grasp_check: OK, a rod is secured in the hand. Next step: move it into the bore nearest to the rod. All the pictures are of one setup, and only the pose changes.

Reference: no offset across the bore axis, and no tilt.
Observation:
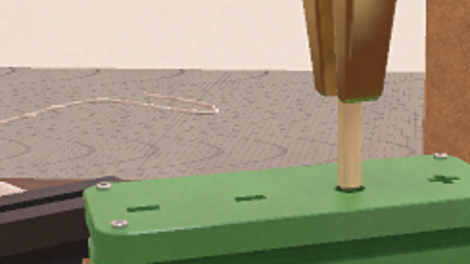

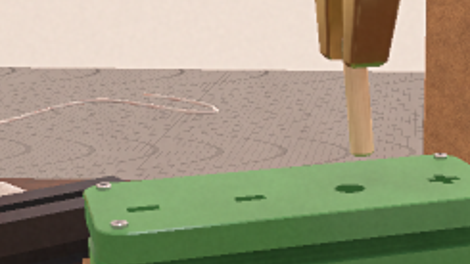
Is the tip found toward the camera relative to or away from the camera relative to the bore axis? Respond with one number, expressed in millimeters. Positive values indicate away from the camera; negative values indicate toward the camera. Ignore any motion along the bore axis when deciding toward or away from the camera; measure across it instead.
0.5
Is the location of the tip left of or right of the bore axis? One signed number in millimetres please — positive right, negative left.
3.4
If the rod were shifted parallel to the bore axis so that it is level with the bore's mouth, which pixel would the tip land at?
(362, 187)

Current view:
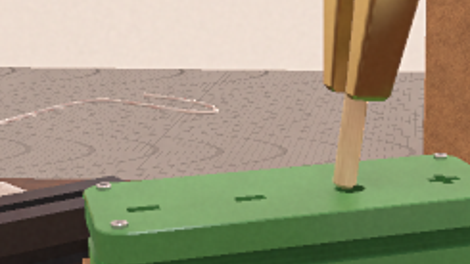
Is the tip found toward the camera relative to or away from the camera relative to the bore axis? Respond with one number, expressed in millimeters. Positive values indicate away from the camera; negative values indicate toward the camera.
-0.9
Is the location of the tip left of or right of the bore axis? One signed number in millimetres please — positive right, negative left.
-1.5
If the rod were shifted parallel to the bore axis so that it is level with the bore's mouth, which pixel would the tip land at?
(343, 189)

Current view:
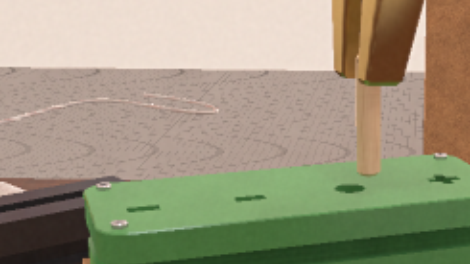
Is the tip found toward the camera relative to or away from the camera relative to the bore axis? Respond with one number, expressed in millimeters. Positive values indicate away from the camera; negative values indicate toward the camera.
-5.2
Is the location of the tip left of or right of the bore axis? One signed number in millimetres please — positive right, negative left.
4.9
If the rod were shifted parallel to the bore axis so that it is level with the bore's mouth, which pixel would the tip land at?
(368, 194)

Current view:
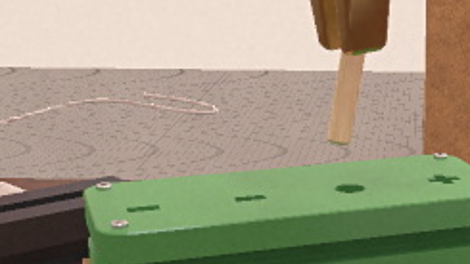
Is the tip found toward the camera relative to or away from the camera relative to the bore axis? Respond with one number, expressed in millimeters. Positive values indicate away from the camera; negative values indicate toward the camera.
-2.1
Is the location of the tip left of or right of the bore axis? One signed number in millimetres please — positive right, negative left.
-3.0
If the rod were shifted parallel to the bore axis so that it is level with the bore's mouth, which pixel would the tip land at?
(338, 190)
